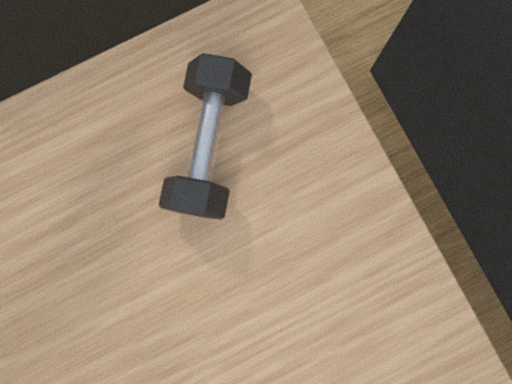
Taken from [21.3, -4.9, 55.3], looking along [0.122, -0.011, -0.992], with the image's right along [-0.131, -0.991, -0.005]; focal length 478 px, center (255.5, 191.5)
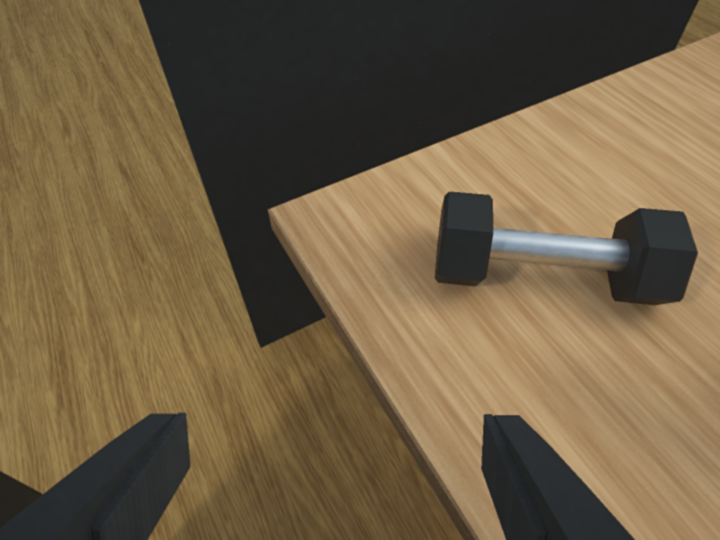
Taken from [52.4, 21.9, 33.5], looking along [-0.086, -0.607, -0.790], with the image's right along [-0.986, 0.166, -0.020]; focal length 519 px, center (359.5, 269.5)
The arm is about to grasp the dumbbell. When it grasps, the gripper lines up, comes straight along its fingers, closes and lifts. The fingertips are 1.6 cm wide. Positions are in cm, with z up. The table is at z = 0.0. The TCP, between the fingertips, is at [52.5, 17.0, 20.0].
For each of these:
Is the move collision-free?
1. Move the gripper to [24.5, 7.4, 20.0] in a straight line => Yes.
